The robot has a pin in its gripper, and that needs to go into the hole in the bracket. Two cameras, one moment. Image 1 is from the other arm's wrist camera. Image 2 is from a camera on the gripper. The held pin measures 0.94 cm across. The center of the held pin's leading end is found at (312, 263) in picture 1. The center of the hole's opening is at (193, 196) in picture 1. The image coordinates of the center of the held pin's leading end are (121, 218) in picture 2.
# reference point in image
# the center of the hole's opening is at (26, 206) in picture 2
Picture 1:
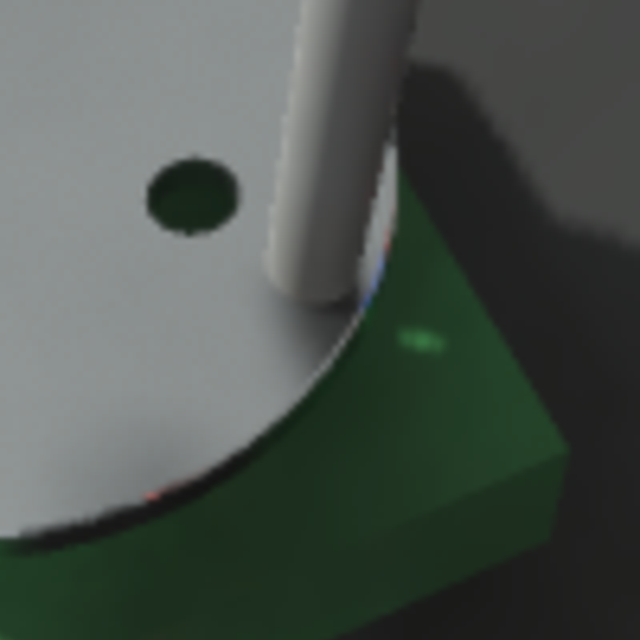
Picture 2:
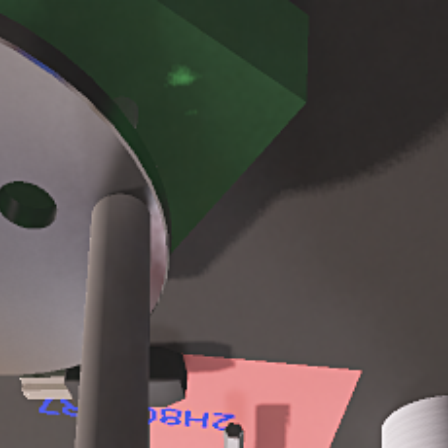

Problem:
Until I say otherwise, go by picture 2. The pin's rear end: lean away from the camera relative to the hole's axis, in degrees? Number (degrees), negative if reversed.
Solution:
-5

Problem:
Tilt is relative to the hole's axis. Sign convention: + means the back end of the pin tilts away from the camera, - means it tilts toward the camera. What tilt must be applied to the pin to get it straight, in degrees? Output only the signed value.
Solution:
+5

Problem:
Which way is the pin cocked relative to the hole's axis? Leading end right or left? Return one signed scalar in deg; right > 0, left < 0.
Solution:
-5

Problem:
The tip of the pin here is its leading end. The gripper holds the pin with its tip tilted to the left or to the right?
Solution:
The tip is tilted to the left.
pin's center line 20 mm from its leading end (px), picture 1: (335, 141)
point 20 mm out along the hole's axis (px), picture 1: (175, 70)
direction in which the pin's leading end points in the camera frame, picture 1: [-0.14, 0.58, 0.80]
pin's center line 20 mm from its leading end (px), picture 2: (117, 312)
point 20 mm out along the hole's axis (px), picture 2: (1, 304)
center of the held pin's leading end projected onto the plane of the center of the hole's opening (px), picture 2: (122, 215)
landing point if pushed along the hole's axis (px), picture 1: (313, 267)

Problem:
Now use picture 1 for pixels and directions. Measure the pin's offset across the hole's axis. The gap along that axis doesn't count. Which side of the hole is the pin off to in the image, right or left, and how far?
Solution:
Right, 11.4 mm

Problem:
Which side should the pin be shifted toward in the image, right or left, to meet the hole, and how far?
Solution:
Left, 11.4 mm
